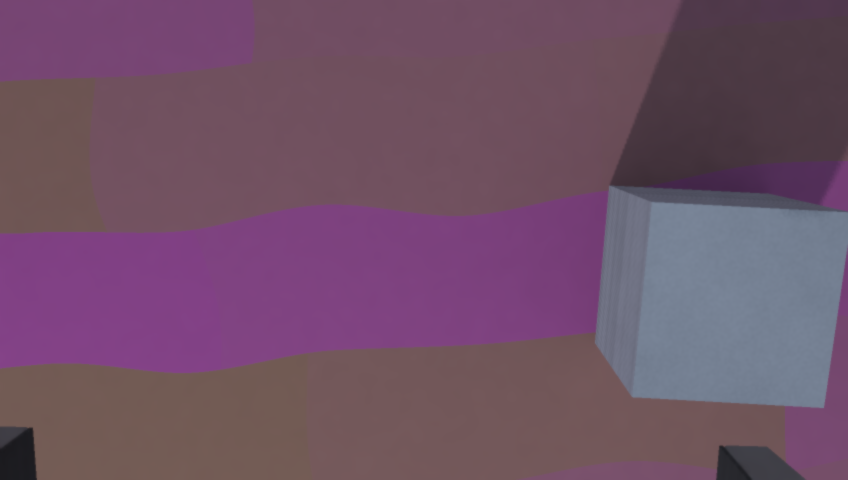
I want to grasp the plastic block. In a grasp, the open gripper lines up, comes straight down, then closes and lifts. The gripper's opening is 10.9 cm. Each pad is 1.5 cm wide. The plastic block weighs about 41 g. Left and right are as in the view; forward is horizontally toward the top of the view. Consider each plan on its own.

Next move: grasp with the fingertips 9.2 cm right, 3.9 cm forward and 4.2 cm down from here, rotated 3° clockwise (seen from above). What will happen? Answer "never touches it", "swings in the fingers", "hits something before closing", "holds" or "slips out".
slips out

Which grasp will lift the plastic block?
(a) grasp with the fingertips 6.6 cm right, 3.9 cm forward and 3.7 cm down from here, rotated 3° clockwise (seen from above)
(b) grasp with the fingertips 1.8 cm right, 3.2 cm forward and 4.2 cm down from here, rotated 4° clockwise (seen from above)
(a)

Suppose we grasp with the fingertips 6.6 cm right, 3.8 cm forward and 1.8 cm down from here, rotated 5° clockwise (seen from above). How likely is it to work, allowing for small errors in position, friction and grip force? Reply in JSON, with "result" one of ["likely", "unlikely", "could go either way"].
{"result": "unlikely"}

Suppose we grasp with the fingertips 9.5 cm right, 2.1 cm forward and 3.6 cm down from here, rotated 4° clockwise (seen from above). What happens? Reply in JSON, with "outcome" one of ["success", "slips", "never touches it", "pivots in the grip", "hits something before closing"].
{"outcome": "success"}

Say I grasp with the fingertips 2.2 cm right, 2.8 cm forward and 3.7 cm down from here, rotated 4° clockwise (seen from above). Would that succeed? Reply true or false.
false

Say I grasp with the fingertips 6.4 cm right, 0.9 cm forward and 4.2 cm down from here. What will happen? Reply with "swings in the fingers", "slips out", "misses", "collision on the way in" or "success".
success

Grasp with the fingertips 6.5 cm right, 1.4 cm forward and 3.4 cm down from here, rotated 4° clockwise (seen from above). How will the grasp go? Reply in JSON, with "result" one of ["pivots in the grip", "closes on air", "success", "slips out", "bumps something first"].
{"result": "success"}

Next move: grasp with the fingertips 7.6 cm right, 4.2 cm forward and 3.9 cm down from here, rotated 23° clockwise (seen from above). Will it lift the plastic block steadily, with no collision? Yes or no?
No

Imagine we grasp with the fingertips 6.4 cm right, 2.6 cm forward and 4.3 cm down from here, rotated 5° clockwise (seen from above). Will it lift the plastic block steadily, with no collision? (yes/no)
yes

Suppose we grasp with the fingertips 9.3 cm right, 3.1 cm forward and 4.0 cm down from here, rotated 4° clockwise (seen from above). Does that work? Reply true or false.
true
